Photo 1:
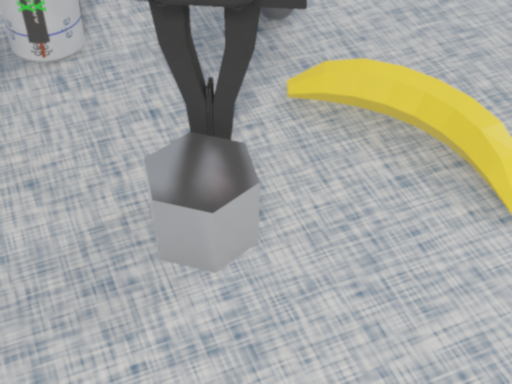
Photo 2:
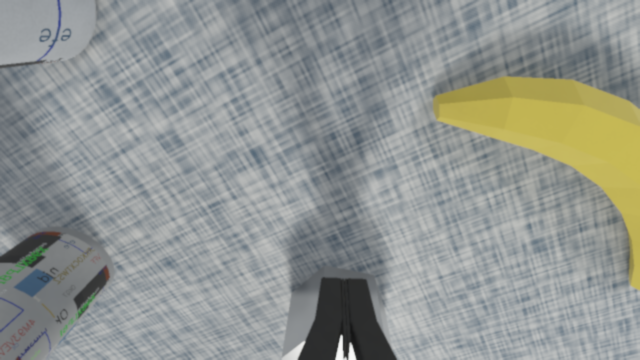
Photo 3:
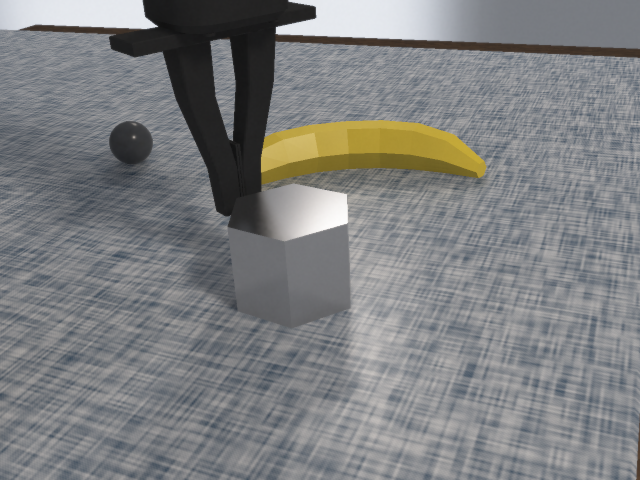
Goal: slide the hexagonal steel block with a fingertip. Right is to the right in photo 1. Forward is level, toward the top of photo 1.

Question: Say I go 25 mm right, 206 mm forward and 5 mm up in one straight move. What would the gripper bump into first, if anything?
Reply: Nothing
